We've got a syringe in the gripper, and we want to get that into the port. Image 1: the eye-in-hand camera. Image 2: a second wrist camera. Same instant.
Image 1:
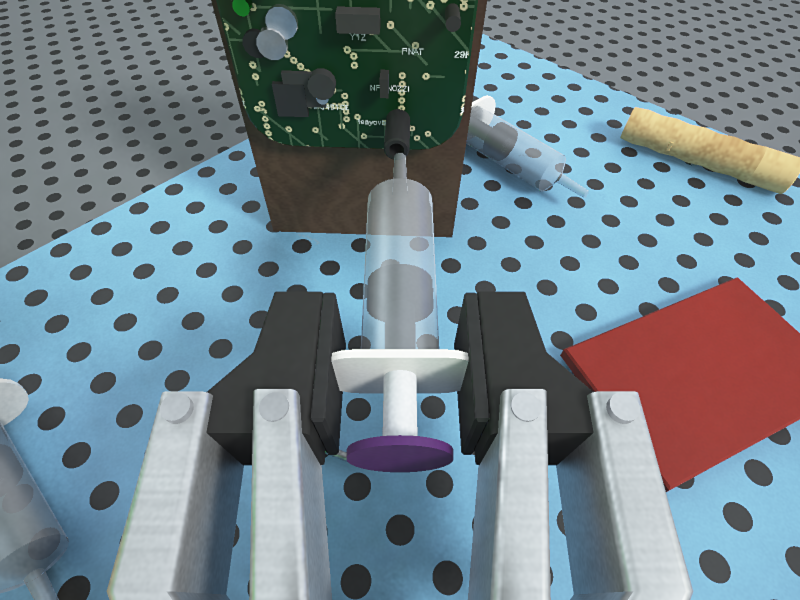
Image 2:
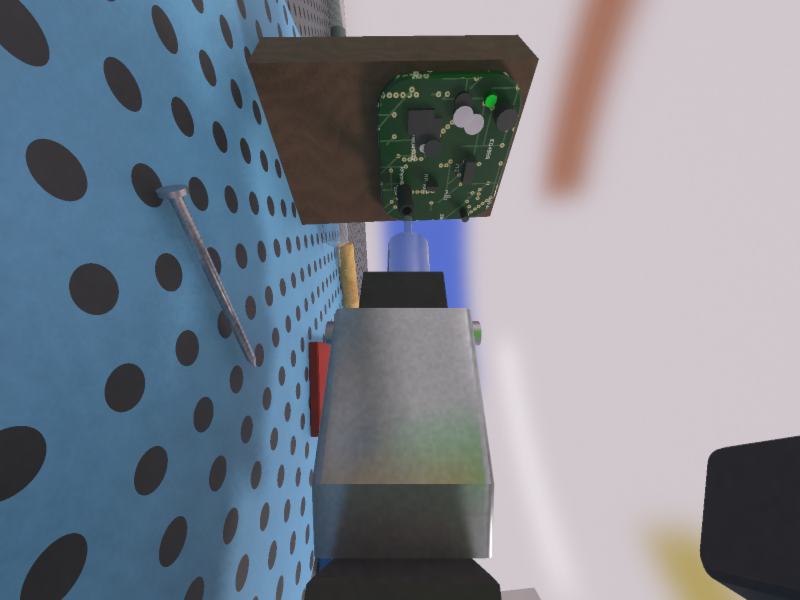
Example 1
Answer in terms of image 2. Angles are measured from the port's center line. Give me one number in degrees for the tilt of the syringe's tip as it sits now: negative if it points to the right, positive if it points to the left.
-5°
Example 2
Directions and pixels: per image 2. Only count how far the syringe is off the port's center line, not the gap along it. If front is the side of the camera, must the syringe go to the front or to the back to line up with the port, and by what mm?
To the front, 1.0 mm.
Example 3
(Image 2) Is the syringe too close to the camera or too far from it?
Too far
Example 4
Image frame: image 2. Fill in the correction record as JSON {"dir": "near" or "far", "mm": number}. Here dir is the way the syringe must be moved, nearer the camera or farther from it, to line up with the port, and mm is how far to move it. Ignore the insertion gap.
{"dir": "near", "mm": 1.0}
